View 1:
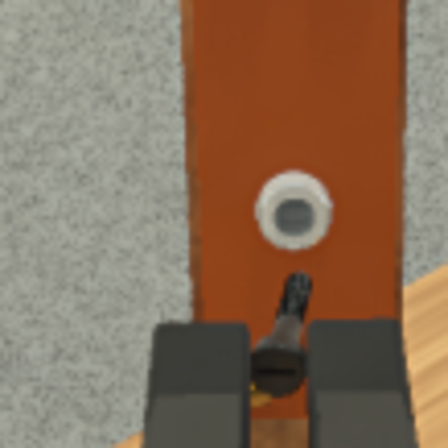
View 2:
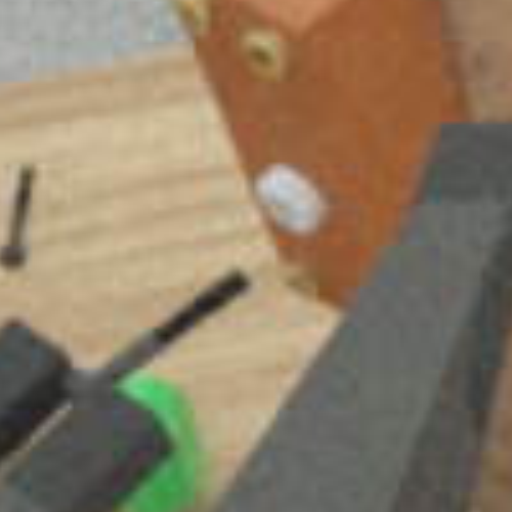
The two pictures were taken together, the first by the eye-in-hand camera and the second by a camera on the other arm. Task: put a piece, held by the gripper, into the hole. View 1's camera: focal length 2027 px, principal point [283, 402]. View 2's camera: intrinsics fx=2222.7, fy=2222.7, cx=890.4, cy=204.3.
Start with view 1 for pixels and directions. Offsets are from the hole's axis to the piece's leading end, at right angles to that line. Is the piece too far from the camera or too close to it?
Too far from the camera, by 4 mm.
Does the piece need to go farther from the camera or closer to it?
Closer to the camera, by 4 mm.
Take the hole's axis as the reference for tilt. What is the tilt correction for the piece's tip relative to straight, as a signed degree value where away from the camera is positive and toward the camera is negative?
-4.4°
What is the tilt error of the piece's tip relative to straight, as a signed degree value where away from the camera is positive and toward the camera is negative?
+4.4°
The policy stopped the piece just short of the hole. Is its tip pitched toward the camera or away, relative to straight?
Its tip is pitched away from the camera.
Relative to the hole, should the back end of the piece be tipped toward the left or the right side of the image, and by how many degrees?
Toward the right side, 6.1 degrees
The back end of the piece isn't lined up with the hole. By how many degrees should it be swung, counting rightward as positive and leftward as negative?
+6.1°
